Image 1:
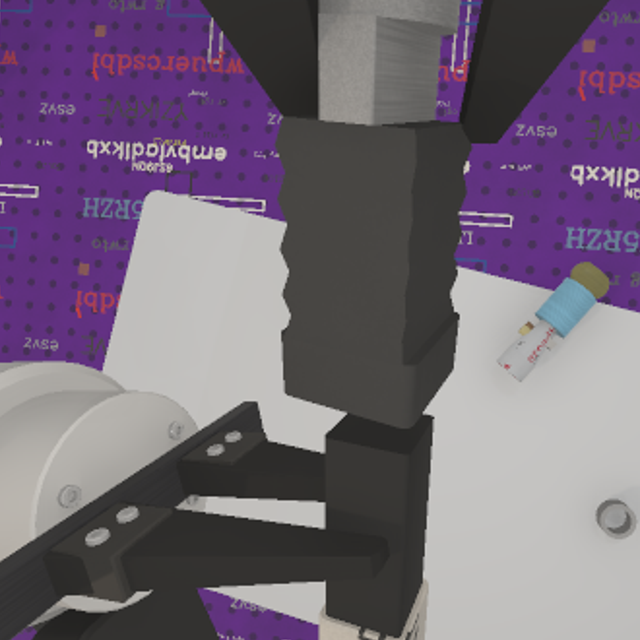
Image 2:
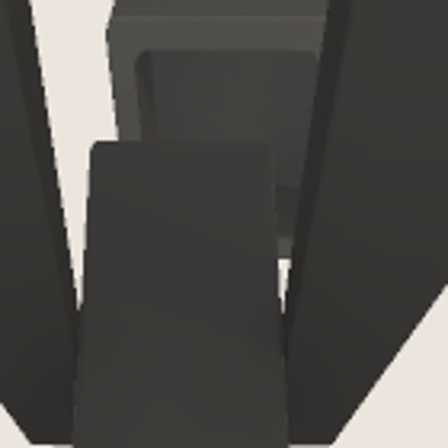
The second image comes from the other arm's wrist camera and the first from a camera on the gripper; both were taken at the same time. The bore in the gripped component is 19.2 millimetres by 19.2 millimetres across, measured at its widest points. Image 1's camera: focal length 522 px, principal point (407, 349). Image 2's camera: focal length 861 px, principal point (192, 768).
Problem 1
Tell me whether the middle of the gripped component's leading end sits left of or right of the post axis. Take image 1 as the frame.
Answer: Left
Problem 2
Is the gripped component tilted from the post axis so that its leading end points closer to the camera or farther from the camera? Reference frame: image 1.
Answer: Farther
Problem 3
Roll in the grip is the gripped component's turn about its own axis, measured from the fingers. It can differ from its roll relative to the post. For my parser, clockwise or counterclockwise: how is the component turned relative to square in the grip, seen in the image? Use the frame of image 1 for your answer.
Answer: clockwise
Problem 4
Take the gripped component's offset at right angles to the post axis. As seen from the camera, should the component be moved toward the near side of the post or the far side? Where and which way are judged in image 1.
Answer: far
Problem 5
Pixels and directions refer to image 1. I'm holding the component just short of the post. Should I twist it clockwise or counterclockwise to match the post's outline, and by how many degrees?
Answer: Counterclockwise, 4 degrees.
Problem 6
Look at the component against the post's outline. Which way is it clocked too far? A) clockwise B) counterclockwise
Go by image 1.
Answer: A
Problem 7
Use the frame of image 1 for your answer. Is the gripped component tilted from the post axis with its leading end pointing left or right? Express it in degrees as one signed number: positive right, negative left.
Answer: -1
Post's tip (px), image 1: (381, 426)
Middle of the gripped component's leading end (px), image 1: (373, 380)
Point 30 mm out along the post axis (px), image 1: (386, 282)
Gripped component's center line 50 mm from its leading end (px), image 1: (384, 83)
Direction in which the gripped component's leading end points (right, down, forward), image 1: [-0.06, 0.89, 0.45]
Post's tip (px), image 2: (181, 229)
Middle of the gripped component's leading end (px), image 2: (227, 152)
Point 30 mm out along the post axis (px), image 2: (182, 51)
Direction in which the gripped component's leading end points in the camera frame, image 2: [-0.11, 0.90, -0.42]
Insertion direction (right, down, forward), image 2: [0.00, 0.93, -0.37]
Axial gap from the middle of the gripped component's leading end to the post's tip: 12.2 mm
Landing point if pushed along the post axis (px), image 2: (229, 228)
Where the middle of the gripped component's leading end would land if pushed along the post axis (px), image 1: (372, 437)
